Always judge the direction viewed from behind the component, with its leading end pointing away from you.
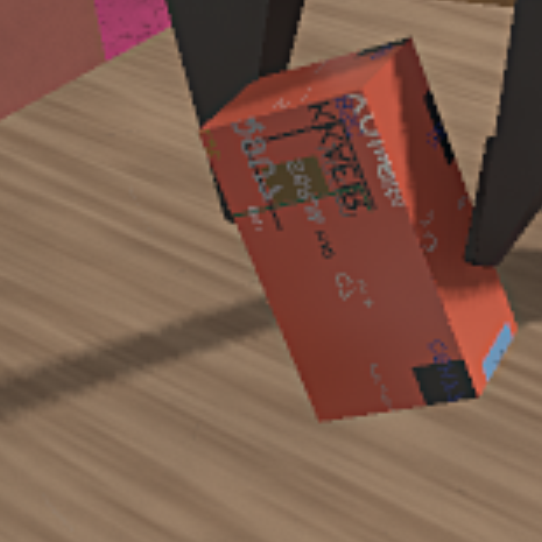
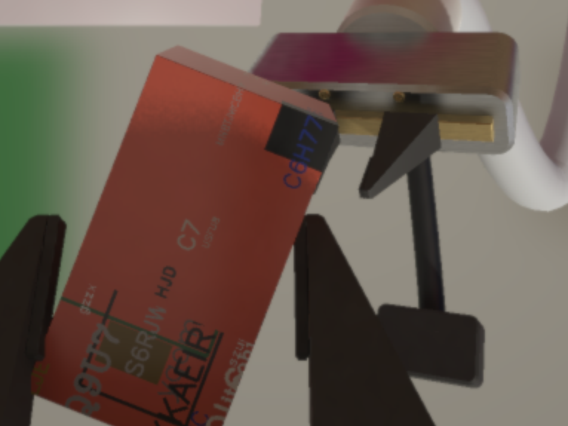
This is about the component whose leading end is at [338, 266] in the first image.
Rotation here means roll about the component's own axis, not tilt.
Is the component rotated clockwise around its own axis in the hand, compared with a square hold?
yes
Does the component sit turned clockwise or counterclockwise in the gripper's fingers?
clockwise
